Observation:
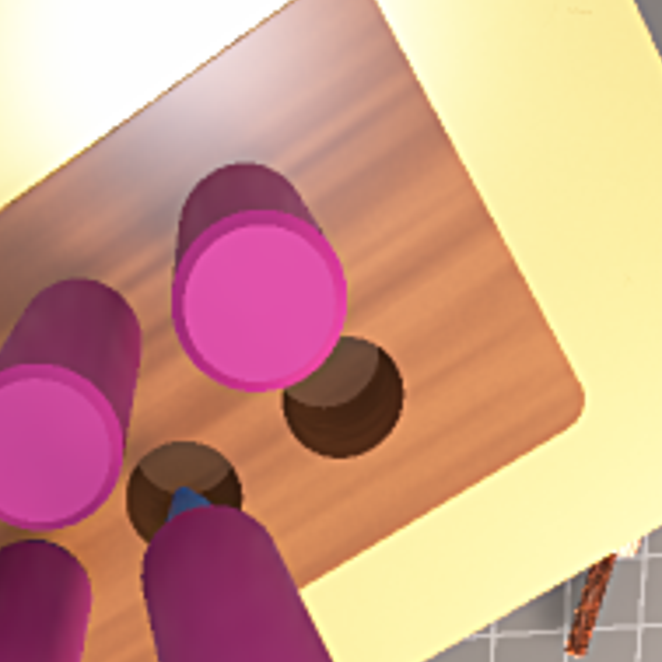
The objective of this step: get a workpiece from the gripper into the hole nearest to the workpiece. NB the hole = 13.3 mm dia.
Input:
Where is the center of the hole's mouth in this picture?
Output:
(183, 499)
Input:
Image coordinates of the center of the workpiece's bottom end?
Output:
(183, 496)
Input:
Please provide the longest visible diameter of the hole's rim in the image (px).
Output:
117 px
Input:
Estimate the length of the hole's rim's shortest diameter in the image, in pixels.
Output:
114 px
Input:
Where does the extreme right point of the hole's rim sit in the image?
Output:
(242, 501)
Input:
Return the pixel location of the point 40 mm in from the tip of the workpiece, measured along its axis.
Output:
(227, 619)
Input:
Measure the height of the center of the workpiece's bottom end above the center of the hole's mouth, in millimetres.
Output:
1.3 mm
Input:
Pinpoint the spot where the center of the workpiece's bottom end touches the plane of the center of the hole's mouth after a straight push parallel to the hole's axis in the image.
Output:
(183, 493)
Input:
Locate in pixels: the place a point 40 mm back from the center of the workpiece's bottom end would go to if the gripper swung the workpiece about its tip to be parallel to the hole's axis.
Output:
(179, 618)
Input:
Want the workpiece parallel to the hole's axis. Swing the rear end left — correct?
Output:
Yes
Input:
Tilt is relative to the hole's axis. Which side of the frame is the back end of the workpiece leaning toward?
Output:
Right
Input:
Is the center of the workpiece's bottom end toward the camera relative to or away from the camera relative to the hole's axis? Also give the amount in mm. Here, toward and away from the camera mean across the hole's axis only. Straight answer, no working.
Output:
Toward, 0.7 mm
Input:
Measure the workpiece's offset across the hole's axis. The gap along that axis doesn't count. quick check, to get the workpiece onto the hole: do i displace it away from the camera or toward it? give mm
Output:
away from the camera, 0.7 mm
